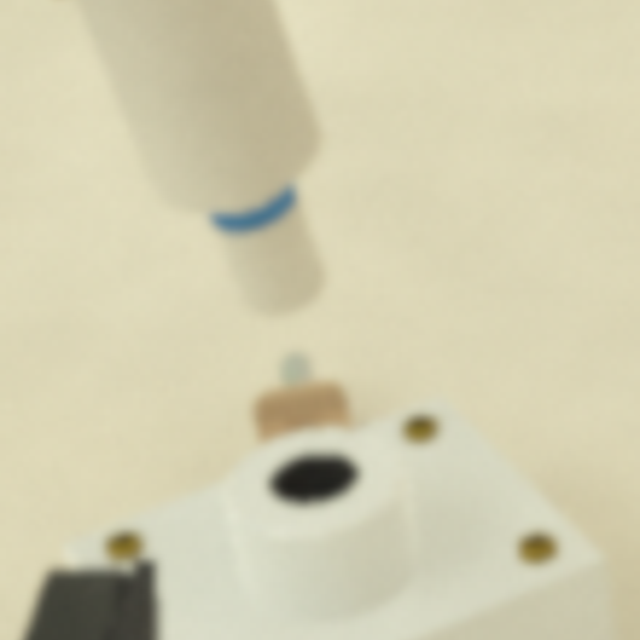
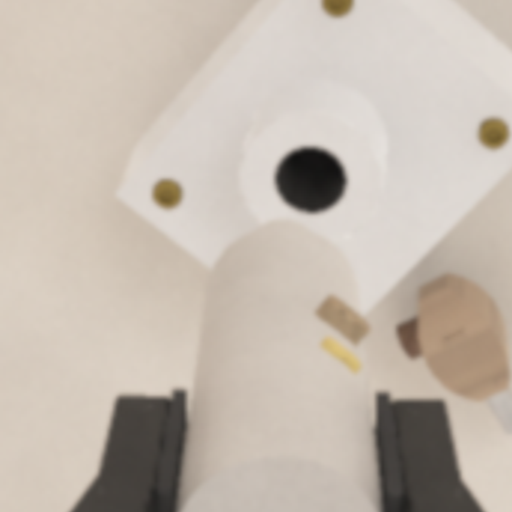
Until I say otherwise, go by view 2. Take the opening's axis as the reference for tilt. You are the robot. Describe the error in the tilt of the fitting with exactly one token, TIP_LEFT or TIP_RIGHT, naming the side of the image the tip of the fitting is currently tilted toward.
TIP_LEFT
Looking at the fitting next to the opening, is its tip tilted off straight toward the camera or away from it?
Its tip is tilted off away from the camera.
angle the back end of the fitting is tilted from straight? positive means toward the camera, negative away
+8°
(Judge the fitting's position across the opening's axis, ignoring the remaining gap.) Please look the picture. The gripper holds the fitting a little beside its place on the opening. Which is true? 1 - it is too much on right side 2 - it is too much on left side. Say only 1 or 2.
2
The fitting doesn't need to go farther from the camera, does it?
Yes, it does.
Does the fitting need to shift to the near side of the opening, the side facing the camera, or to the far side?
far
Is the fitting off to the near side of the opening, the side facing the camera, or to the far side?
near
